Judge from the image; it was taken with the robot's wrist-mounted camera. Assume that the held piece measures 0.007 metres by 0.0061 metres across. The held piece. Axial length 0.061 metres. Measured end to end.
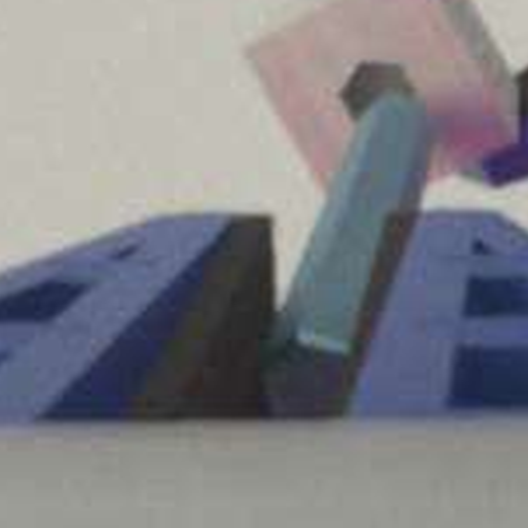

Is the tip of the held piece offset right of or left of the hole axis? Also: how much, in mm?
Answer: 2 mm right

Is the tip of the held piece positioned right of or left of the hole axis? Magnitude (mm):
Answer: 2 mm right

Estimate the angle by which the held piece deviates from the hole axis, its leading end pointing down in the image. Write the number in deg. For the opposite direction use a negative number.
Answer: 0.0

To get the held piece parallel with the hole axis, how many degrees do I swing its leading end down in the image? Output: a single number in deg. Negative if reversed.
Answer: 0.0

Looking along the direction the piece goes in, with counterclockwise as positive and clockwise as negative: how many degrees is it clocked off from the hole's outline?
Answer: -12.9°

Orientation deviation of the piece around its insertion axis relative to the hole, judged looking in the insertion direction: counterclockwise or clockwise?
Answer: clockwise

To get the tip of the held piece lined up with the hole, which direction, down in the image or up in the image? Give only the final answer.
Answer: up

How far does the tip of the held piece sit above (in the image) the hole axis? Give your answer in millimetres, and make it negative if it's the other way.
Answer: -2

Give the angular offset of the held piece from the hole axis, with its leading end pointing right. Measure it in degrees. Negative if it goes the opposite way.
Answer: 0.0
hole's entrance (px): [379, 96]
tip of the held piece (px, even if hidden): [398, 126]
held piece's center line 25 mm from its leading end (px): [373, 205]
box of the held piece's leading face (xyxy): [366, 95, 429, 156]
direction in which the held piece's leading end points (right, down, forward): [-0.01, -0.22, 0.97]
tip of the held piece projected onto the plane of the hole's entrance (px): [401, 114]
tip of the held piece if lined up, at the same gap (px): [374, 107]
